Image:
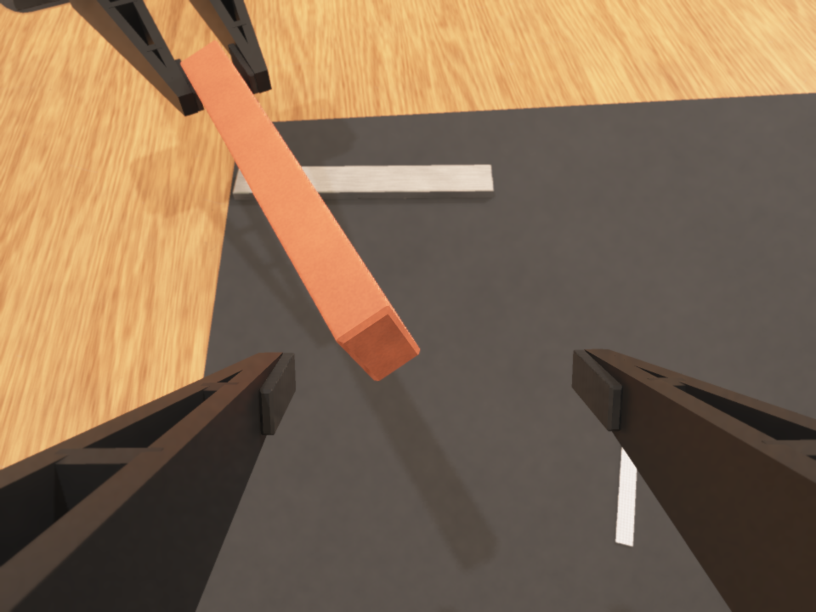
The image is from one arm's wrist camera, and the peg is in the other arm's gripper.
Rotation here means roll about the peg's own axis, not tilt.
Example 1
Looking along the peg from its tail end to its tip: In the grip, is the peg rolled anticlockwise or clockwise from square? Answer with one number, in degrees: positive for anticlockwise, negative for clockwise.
-18
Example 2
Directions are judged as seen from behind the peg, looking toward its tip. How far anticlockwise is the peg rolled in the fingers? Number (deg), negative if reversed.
-18
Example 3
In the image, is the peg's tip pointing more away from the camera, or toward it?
Toward
